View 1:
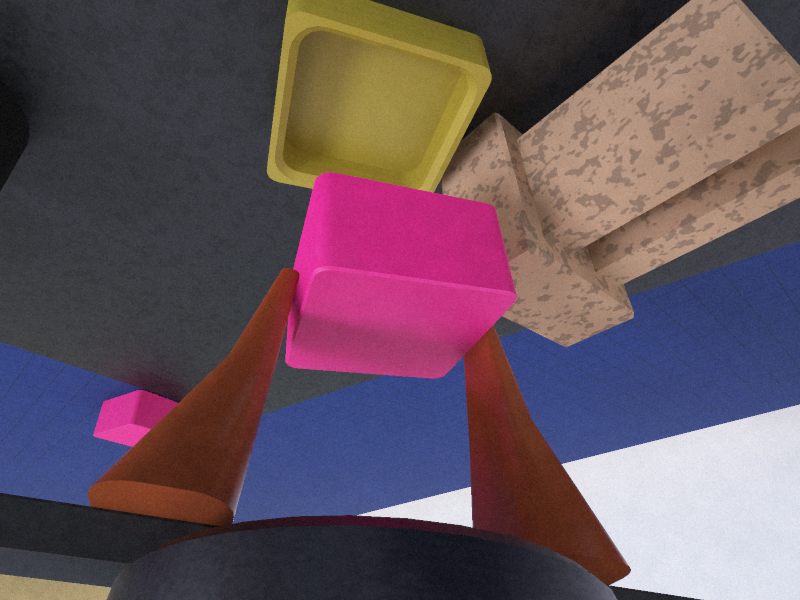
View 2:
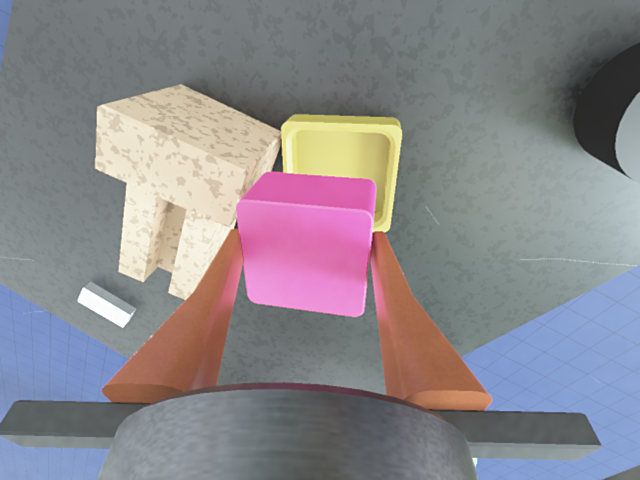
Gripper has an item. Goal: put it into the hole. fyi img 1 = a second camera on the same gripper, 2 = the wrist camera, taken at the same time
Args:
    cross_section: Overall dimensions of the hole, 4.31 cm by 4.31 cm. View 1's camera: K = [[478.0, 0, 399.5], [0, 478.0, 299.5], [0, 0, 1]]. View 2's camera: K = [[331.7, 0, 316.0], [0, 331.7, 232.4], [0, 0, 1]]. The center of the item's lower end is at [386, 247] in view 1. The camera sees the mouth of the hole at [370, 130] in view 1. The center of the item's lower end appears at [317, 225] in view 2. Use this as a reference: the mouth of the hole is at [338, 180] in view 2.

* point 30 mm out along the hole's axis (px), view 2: [329, 210]
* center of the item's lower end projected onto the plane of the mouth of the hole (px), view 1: [381, 131]
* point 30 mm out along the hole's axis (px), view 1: [372, 211]
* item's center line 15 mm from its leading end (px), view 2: [308, 249]

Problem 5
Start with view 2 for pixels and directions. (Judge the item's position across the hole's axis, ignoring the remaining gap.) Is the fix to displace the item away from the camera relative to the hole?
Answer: No
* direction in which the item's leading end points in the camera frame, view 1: [-0.07, -0.84, 0.54]
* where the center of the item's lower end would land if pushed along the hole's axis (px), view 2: [331, 181]
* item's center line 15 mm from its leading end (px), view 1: [390, 303]
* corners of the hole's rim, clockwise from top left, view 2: [289, 130], [392, 134], [382, 225], [293, 219]

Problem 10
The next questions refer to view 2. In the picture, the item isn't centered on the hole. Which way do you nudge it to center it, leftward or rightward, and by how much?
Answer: Rightward, 2.8 mm

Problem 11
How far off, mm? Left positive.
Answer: 2.8 mm
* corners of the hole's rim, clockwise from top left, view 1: [301, 28], [476, 79], [417, 200], [279, 172]
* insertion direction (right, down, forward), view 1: [-0.05, -0.84, 0.55]

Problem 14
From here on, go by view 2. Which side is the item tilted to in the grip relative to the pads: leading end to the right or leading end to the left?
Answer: right
